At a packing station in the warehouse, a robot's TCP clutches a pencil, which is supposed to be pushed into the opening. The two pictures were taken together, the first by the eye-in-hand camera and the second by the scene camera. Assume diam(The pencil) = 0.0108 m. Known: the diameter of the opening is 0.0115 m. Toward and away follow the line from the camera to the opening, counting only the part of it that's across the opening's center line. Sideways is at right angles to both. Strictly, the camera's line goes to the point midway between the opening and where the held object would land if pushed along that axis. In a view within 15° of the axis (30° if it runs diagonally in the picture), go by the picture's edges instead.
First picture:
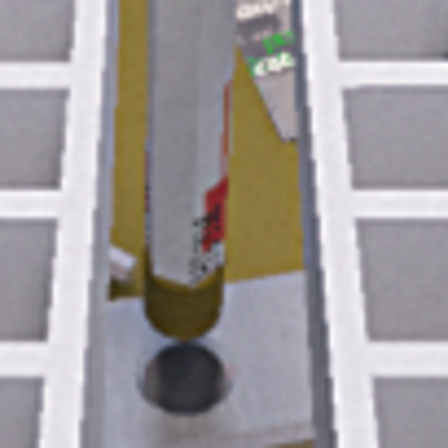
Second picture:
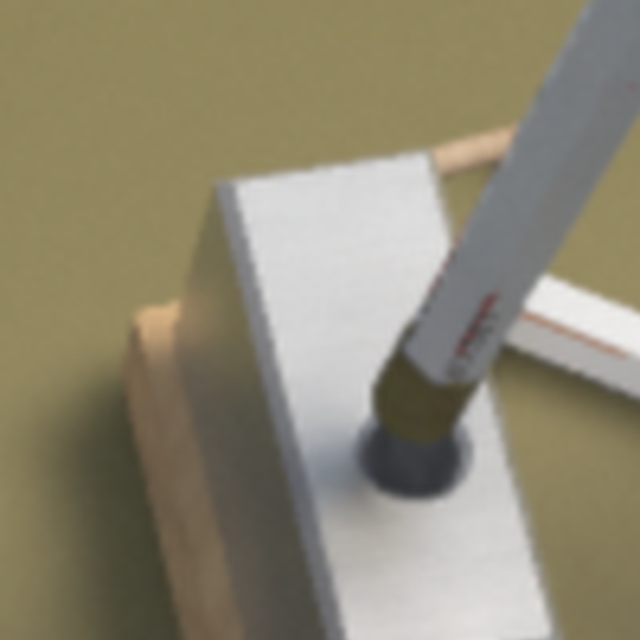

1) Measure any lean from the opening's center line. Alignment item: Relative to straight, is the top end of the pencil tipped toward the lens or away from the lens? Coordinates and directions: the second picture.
The top end is tipped 4° away from the lens.
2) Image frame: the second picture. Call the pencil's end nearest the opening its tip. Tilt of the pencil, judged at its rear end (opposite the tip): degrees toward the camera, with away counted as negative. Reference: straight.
-4°
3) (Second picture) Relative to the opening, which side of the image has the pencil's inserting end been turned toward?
Left
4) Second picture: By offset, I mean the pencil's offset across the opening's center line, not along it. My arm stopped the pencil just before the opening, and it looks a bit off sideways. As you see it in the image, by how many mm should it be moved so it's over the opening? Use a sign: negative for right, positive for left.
-2 mm
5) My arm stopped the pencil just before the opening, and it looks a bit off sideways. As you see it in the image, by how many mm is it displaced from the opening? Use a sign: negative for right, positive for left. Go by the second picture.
+2 mm
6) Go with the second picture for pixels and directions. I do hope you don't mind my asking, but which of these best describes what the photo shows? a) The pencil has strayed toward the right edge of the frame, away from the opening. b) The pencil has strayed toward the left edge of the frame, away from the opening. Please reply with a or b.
b
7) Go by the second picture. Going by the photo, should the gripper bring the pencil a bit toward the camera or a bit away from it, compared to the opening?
A bit away from the camera, 1 mm.
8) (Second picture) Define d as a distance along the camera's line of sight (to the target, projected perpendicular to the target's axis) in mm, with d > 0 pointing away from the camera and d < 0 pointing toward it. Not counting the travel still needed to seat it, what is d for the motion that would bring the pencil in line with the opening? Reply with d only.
1
